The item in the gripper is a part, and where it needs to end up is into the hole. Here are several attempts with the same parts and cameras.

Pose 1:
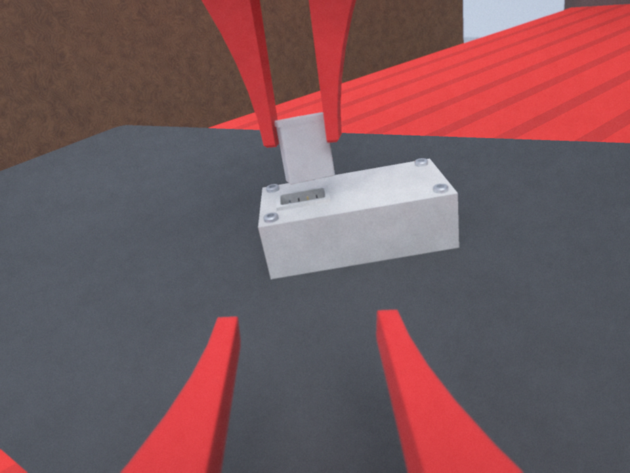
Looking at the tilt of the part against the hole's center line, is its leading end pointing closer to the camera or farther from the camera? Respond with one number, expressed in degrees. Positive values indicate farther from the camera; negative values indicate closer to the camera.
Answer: -9.9

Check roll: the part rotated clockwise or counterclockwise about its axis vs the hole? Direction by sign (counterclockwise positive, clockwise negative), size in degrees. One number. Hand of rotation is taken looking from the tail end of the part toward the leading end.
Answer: +12.0

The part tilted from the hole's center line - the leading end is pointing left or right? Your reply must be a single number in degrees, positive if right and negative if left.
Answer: -0.9

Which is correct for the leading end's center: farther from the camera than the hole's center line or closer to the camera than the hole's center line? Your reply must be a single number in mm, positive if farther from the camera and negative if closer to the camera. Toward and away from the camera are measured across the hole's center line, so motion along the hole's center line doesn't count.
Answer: -7.0

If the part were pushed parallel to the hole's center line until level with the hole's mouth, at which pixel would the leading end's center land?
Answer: [314, 200]

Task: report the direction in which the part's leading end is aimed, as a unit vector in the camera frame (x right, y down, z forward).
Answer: [0.16, 0.94, 0.31]

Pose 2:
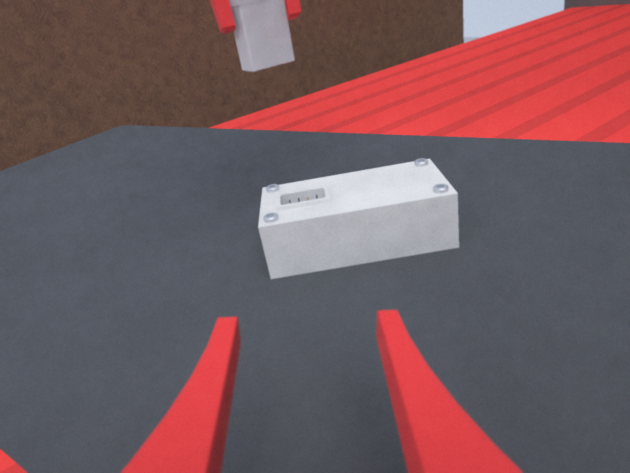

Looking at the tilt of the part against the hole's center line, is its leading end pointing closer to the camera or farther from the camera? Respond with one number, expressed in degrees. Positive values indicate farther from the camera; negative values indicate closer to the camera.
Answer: 0.0

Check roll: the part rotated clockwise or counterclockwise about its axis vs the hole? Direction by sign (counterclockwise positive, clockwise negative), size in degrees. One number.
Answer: +30.2

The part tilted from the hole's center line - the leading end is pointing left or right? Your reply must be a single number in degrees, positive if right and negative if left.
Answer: 0.0

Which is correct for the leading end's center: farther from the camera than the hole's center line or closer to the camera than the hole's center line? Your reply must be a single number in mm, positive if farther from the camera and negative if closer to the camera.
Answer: +5.1

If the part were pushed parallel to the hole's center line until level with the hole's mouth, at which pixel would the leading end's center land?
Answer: [294, 193]

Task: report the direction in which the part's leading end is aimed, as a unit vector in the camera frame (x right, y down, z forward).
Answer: [0.16, 0.87, 0.47]

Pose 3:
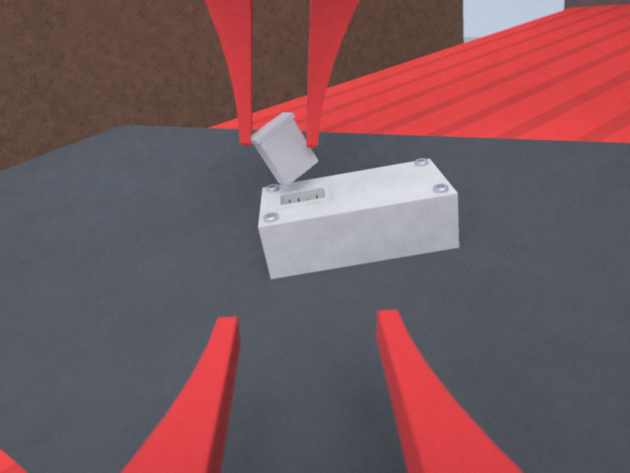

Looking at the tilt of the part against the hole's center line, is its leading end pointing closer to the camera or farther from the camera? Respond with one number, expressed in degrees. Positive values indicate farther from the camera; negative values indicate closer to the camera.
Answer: +1.0

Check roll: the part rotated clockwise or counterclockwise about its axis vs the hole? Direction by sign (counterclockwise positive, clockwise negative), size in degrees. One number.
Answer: +26.6

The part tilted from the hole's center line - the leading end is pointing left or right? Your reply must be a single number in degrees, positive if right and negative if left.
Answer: +20.1

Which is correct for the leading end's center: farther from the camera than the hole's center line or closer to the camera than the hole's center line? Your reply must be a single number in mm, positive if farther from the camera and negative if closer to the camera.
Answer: +14.3

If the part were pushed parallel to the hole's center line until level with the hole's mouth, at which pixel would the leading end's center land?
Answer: [301, 184]

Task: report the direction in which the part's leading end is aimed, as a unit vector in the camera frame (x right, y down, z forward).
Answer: [0.49, 0.74, 0.46]

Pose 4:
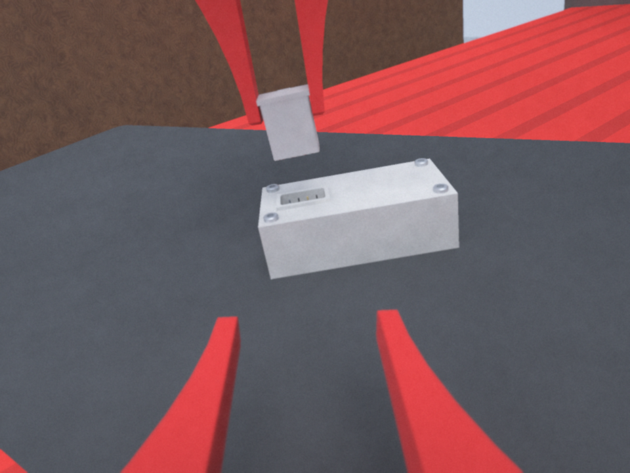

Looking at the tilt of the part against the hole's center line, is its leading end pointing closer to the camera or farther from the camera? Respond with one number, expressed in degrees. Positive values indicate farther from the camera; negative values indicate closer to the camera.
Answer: 0.0

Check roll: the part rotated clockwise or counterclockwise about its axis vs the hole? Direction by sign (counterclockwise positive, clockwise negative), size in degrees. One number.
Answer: -2.8

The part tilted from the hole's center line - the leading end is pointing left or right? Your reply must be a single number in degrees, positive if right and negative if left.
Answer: +2.4

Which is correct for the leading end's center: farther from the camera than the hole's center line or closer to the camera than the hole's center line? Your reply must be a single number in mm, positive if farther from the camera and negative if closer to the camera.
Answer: -1.8

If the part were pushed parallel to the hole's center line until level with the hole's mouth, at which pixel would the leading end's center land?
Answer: [305, 197]

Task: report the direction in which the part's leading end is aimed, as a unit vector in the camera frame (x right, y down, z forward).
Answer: [0.20, 0.86, 0.47]
